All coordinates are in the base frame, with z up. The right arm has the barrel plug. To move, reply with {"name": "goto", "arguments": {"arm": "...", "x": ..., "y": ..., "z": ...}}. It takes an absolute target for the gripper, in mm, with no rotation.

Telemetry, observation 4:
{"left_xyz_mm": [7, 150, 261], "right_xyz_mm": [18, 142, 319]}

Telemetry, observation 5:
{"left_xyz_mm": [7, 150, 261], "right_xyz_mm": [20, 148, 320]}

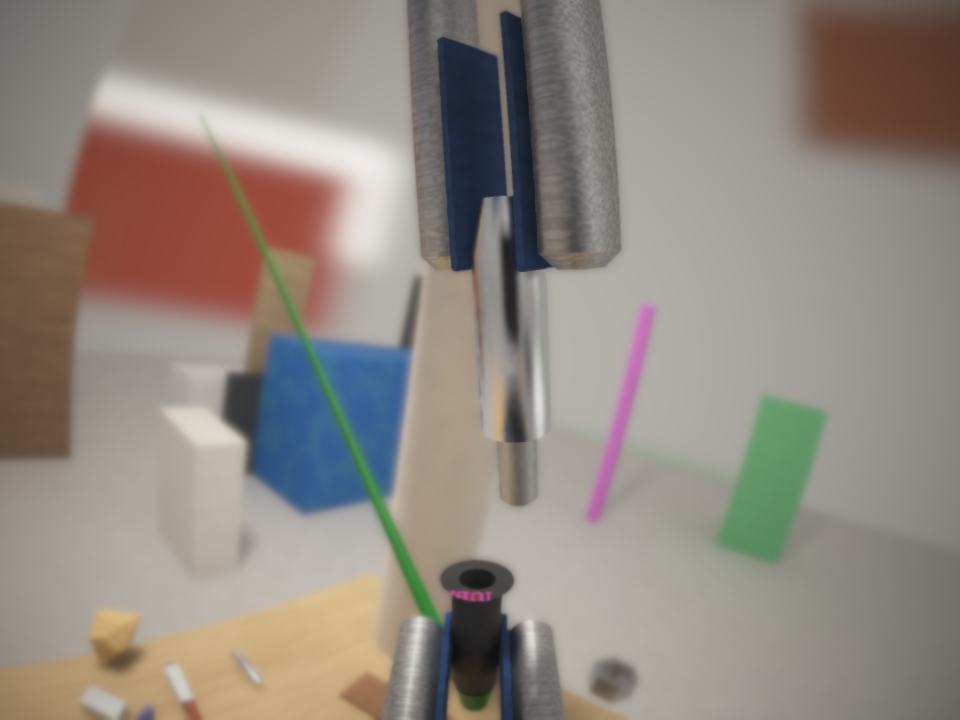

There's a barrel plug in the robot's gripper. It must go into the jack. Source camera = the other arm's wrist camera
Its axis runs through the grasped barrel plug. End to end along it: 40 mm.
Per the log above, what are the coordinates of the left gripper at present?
[7, 150, 261]
